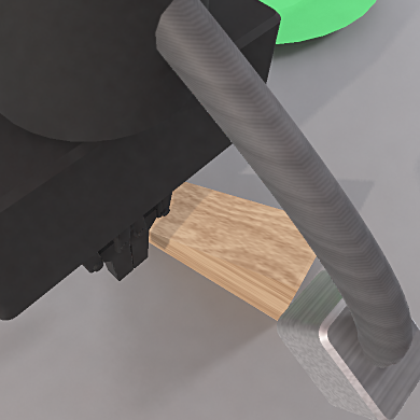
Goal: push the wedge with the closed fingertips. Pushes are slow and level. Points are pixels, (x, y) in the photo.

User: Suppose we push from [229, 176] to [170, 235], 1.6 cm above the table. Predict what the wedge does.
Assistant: It slides, and turns counterclockwise by about 45° (seen from above).
